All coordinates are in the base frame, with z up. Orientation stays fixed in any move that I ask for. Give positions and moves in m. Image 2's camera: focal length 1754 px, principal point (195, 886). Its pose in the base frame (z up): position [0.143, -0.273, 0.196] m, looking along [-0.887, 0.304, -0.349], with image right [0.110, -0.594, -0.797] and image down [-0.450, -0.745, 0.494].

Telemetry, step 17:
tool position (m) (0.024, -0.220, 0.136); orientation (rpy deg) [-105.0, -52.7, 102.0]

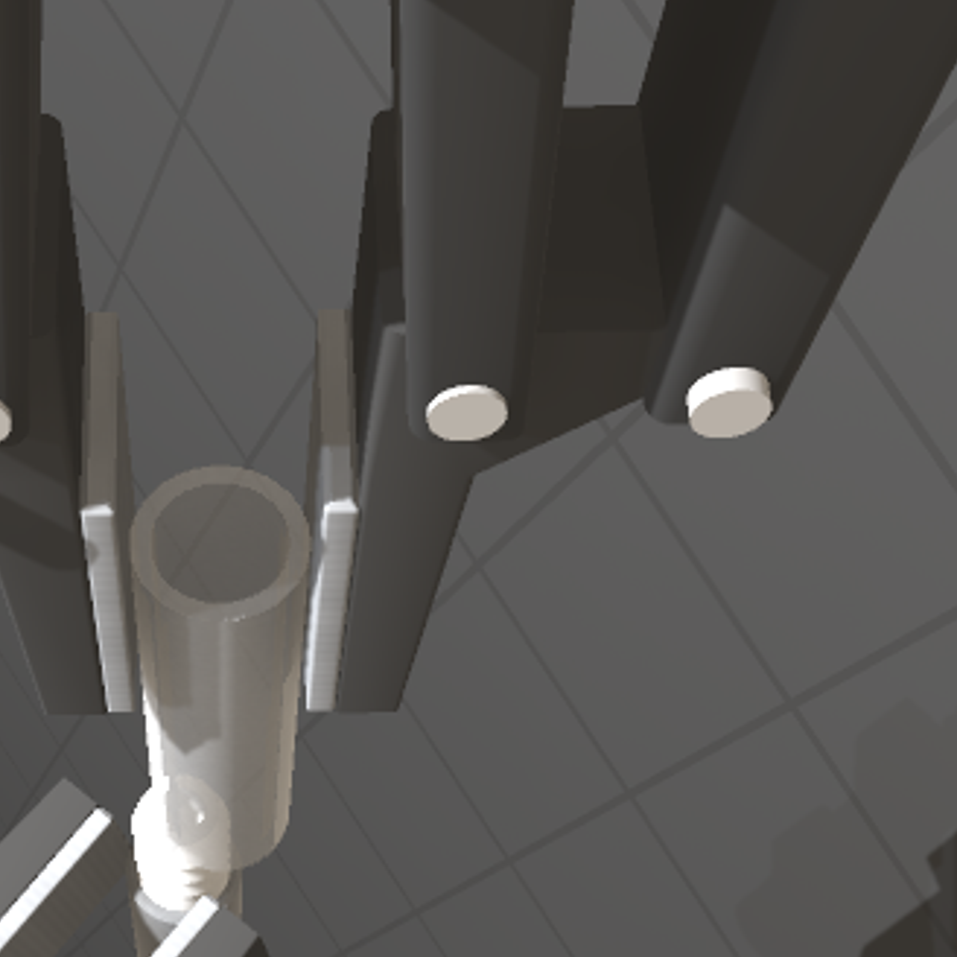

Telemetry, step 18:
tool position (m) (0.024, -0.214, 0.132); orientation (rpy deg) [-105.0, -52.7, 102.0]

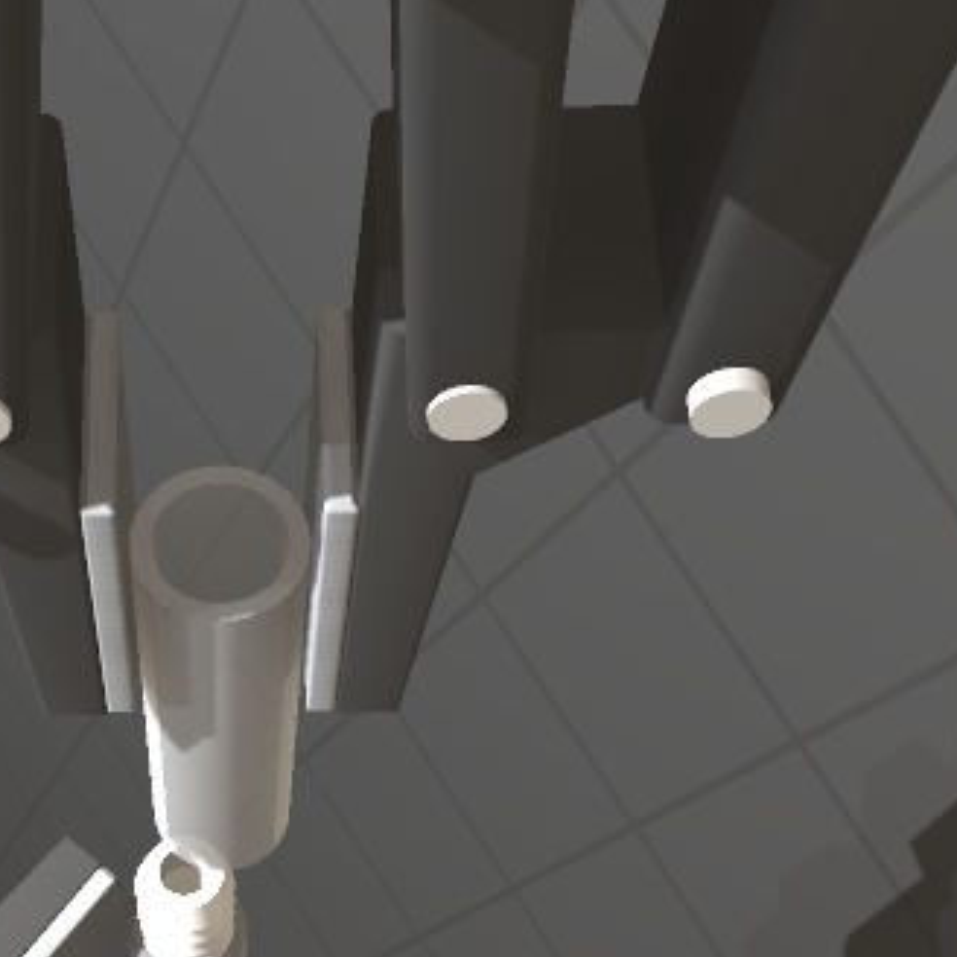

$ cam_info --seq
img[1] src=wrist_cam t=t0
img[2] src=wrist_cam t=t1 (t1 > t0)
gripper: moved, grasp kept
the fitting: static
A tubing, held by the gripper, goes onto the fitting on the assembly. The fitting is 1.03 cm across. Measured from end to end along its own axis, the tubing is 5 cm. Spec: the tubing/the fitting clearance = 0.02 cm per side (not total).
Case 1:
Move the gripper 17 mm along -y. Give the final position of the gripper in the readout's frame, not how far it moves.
(0.024, -0.231, 0.132)

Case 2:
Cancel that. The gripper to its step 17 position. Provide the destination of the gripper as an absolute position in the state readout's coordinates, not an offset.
(0.024, -0.220, 0.136)
